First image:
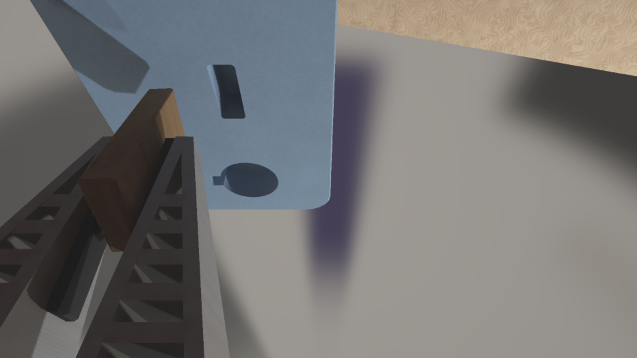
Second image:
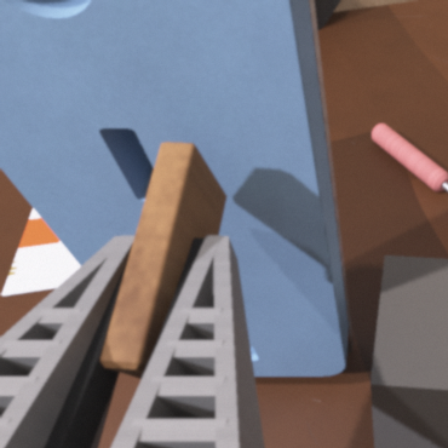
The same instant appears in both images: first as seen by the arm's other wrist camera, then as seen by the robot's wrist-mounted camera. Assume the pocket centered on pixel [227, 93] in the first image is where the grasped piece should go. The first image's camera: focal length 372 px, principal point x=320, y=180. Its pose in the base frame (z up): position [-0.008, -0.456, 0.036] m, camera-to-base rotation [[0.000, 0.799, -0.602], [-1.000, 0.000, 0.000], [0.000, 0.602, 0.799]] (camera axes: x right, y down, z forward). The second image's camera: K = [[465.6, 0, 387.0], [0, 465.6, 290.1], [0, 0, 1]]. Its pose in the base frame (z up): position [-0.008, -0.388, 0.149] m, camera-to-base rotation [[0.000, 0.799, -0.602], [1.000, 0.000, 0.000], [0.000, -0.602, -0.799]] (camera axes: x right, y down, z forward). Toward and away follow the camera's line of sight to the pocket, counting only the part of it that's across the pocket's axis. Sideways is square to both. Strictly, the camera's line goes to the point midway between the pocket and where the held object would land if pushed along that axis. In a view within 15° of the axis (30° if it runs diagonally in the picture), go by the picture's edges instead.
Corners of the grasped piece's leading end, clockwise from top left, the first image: x=152, y=90, x=171, y=89, x=185, y=144, x=168, y=144
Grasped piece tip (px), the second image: x=197, y=168

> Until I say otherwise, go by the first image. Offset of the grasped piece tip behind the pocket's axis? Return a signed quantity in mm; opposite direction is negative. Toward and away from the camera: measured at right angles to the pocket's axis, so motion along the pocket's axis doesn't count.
9

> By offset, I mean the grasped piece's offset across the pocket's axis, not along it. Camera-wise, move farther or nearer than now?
Nearer
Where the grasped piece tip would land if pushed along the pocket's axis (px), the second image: x=204, y=151
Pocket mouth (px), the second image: x=136, y=167
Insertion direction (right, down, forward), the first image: [0.00, -0.80, 0.60]

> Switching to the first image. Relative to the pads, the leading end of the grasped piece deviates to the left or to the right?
Left
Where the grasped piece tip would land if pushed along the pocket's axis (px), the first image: x=174, y=104

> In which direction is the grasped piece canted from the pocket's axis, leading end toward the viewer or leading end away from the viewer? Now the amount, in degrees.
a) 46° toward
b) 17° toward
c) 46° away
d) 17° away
d

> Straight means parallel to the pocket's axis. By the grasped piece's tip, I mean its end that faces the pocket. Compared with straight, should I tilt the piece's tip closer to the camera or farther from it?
Closer to the camera.
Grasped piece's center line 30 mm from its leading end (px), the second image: x=156, y=339
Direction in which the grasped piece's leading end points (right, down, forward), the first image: [-0.07, -0.59, 0.80]
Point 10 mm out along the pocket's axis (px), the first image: x=220, y=123
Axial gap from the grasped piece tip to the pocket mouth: 5 mm
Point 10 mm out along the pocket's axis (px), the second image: x=116, y=205
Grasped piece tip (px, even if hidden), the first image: x=169, y=118
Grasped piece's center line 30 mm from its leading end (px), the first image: x=124, y=198
